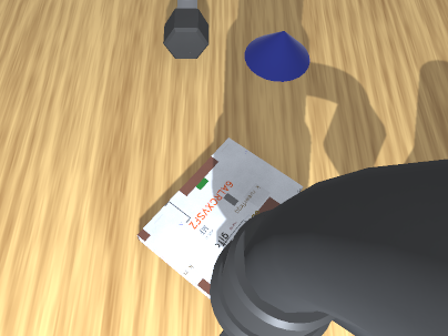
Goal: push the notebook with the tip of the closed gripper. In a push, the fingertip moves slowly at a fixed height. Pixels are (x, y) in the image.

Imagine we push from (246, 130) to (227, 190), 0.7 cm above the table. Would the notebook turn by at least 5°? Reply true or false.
false
